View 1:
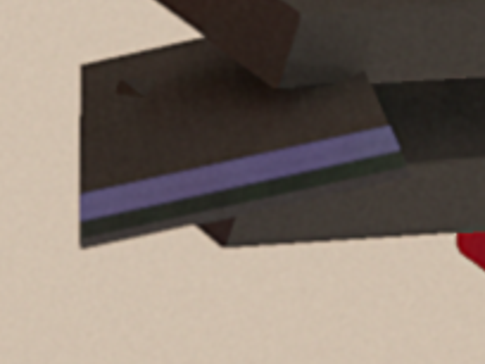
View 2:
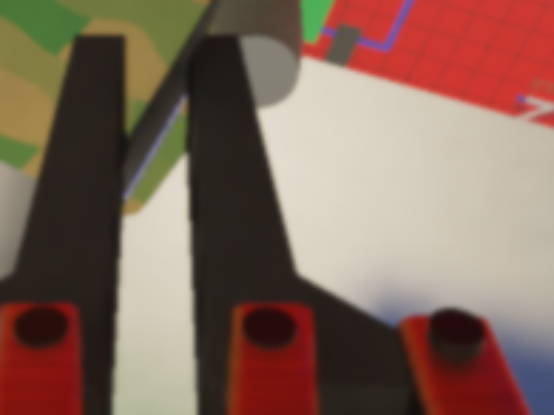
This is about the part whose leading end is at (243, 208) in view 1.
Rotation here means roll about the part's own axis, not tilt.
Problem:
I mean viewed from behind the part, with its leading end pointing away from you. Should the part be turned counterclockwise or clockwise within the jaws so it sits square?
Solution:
Counterclockwise
